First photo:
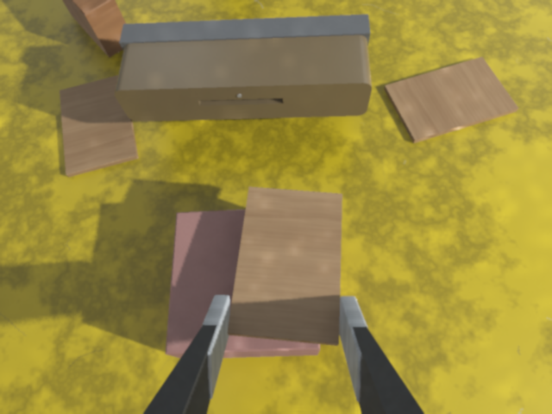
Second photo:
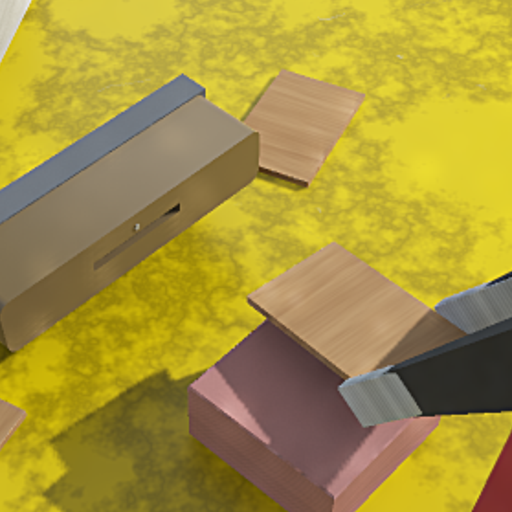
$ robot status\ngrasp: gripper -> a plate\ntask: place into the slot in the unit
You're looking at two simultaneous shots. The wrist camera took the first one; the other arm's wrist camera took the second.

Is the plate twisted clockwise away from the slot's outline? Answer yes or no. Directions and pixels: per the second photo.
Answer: Yes

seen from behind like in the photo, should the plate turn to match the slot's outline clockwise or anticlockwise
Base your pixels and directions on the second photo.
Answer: anticlockwise

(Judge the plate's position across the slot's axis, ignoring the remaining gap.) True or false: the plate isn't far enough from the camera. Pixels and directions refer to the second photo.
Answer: False

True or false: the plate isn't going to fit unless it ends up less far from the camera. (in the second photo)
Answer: True

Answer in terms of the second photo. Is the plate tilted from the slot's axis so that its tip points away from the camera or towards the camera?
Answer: away
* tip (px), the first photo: (295, 191)
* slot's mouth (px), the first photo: (240, 102)
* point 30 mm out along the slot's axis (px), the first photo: (237, 158)
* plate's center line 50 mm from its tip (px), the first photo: (284, 313)
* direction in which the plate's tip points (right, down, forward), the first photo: [0.10, -0.87, 0.48]
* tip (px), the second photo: (290, 271)
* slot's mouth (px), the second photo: (137, 236)
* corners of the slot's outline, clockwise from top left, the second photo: (93, 263), (179, 202), (179, 210), (94, 271)
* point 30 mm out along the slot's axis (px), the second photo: (201, 285)
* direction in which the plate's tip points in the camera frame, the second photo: [-0.63, -0.58, 0.52]
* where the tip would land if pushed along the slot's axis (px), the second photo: (190, 199)
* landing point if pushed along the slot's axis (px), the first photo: (294, 101)

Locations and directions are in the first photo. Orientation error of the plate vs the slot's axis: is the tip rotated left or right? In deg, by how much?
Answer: right, 5 degrees

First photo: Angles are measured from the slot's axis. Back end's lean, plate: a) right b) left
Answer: b
